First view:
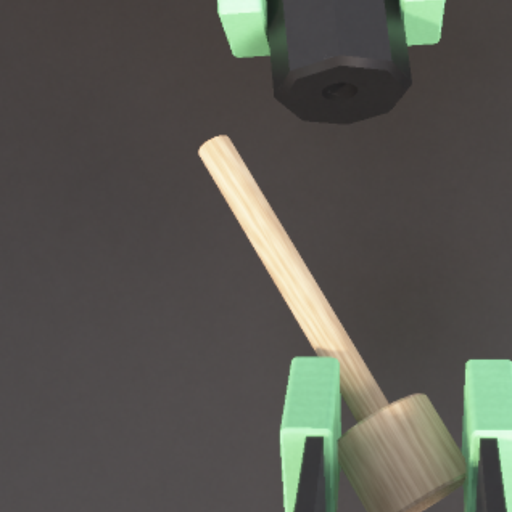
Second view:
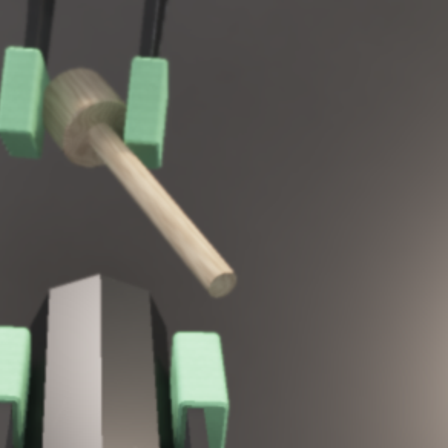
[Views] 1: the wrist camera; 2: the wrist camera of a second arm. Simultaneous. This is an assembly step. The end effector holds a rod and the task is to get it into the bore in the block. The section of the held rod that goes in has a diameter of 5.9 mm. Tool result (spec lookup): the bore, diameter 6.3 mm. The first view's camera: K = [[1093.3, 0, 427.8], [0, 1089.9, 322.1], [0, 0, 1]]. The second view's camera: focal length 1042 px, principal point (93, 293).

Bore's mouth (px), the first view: (339, 91)
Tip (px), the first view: (214, 146)
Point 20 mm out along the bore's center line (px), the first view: (351, 197)
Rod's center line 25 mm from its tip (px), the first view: (285, 265)
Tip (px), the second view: (222, 284)
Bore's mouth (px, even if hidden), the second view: (102, 314)
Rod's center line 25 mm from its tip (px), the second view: (161, 210)
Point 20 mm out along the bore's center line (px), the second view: (101, 244)
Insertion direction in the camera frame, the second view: [0.00, 0.66, -0.75]
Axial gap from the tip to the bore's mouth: 8 mm
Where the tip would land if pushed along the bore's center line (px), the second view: (227, 314)
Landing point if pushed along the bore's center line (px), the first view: (210, 103)
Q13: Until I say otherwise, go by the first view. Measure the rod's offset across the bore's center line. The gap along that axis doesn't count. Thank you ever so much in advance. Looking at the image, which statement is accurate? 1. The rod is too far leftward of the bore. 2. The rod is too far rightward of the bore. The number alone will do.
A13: 1
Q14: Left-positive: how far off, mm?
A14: 22 mm
